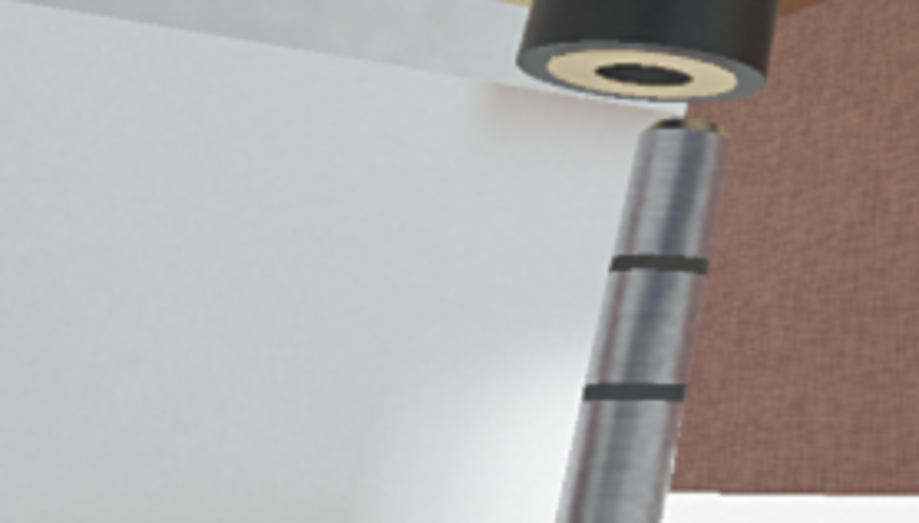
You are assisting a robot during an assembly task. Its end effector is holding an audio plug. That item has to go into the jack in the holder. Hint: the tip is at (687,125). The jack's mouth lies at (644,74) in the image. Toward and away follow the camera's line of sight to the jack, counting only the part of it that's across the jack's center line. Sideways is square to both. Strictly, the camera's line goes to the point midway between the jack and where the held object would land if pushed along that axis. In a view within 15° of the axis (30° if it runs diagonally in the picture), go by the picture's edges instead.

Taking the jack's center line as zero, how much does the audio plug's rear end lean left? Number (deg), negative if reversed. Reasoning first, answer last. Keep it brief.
Tip at (687,125)
20 mm back along its center line: (624,447)
If it were straight, that would be at (624,447)
The difference has a component of 0.0 px left
At about 16.83 px/mm, that's 0.0 / 16.83 = 0.0 mm
Its rear end leans asin(0.0 / 20) = 0° that way
Answer: 0
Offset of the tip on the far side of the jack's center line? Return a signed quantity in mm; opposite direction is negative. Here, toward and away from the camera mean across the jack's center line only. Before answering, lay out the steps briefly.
Tip at (687,125), jack at (644,74)
Gap along the axis ≈ 2.9 mm
Pushed straight in, it lands at (696,83)
Its miss has a component of 4.4 px away from the camera
Scale that way ≈ 3.35 px/mm
Offset = 4.4 / 3.35 = 1.3 mm
Answer: 1.3
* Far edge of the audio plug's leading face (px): (686,131)
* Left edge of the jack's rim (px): (594,70)
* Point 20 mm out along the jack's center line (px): (574,393)
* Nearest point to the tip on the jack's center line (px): (635,117)
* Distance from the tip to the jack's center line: 3.8 mm
